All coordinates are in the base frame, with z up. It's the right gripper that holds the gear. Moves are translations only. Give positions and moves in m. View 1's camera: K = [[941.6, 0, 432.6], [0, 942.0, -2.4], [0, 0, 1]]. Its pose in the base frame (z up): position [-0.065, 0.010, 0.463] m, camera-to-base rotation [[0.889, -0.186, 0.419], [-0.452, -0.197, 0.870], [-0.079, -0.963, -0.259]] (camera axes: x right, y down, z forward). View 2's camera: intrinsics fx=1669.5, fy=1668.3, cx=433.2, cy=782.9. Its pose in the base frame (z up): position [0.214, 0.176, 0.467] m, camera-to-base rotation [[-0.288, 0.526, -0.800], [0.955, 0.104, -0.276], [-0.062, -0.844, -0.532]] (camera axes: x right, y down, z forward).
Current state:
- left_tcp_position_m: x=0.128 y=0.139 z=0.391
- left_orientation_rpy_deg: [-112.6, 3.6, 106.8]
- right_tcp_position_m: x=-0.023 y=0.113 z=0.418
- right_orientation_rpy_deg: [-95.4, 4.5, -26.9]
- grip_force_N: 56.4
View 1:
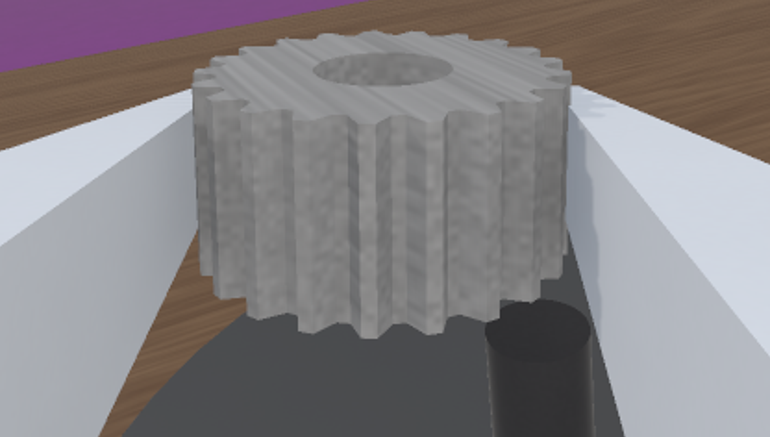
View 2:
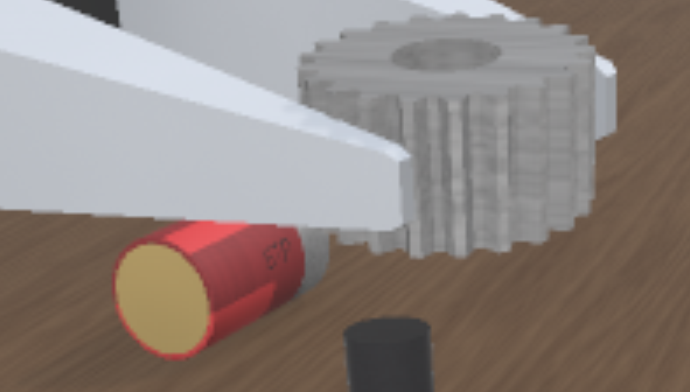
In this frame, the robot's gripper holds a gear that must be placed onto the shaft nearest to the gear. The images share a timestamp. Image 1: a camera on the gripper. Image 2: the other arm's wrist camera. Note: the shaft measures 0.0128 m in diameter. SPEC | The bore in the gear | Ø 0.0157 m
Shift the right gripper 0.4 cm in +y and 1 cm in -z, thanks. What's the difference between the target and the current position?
x=0.000 y=0.004 z=-0.010

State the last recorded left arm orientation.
[-112.6, 3.6, 106.8]
